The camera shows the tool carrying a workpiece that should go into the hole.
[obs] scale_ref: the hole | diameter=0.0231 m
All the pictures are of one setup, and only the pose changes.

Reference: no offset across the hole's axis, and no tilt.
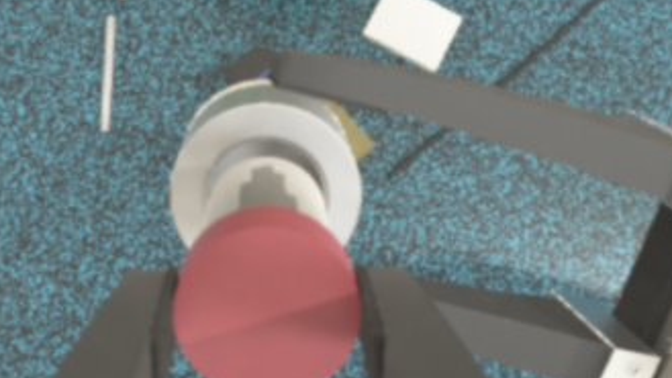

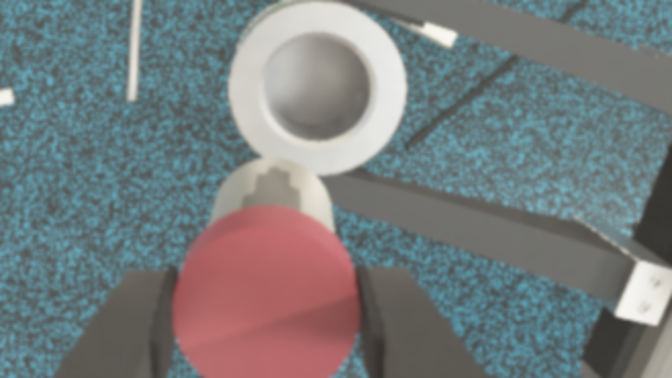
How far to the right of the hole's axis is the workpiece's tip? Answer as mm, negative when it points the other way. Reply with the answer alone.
-10.0

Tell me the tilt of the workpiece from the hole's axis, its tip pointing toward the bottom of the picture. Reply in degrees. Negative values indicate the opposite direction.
-1.2

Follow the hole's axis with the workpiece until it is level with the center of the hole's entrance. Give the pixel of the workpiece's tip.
(271, 175)

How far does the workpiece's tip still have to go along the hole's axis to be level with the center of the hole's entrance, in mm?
Unclear from nearly end-on: probably 15 to 36 mm. A side view would settle it.

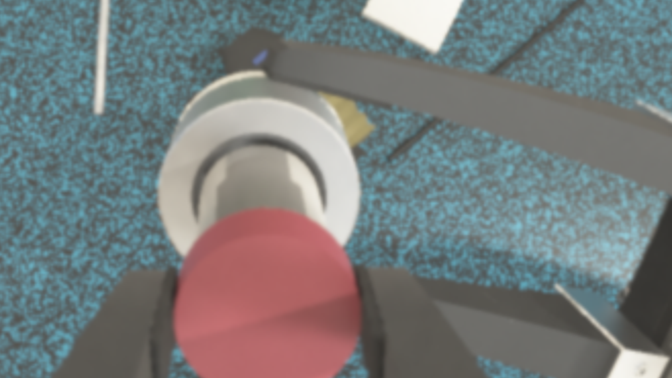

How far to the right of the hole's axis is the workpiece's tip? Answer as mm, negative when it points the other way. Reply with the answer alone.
+0.1

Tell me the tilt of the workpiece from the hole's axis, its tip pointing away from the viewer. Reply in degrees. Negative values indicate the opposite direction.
-2.2

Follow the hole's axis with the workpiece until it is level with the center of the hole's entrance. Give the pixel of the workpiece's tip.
(259, 199)

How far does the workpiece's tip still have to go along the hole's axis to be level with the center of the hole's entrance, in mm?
0.6 mm

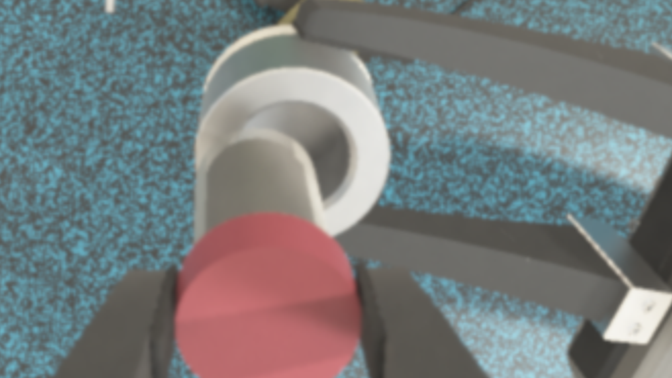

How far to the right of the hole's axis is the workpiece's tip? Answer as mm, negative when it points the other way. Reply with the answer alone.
-7.2

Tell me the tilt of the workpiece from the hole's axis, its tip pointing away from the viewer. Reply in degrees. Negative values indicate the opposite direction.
+0.6

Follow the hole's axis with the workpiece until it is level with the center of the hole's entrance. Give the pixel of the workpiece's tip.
(255, 160)

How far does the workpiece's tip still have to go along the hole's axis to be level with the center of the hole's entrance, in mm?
9.4 mm

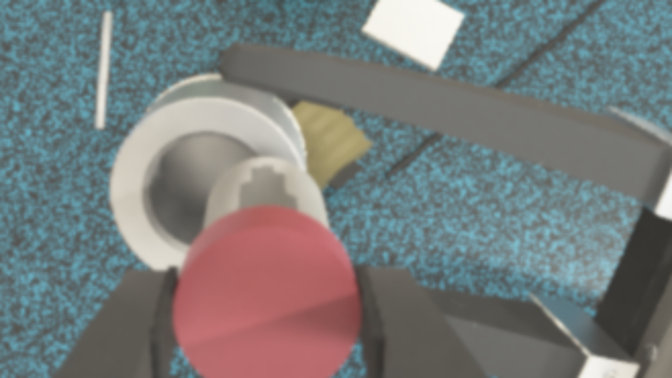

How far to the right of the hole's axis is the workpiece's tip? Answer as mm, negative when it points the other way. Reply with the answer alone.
+11.5

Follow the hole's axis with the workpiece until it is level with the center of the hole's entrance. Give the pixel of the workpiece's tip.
(266, 206)

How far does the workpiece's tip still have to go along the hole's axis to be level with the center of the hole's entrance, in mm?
3.7 mm

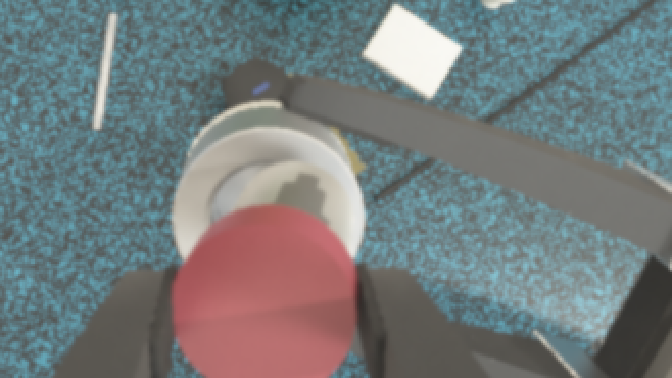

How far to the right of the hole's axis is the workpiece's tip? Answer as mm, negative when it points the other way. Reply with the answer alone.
+5.4

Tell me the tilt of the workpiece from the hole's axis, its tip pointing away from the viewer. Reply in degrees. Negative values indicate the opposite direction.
+1.5

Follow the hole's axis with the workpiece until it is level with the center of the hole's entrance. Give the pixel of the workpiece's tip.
(294, 205)

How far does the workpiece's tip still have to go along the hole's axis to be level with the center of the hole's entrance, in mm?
8.0 mm

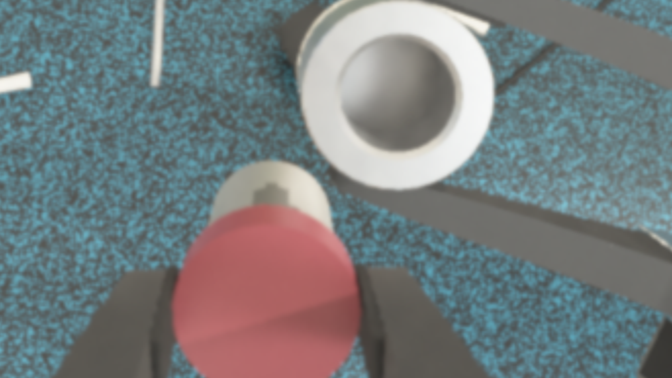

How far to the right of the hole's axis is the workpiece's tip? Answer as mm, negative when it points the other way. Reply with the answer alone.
-25.3

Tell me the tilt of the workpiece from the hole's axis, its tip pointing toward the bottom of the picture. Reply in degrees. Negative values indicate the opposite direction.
+1.3

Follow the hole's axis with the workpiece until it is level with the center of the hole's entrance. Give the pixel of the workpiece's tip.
(270, 198)

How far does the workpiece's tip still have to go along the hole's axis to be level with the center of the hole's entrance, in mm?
Unclear from nearly end-on: probably 0 to 18 mm. A side view would settle it.

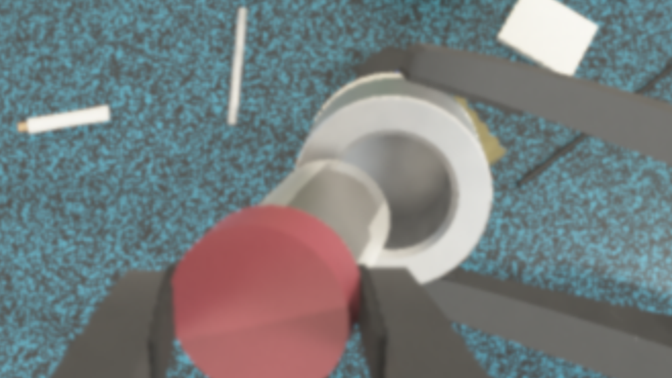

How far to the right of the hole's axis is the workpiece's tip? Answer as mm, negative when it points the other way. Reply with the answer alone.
-10.7

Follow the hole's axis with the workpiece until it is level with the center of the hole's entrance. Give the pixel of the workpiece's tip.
(333, 209)

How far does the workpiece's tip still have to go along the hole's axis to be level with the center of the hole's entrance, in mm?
4.0 mm
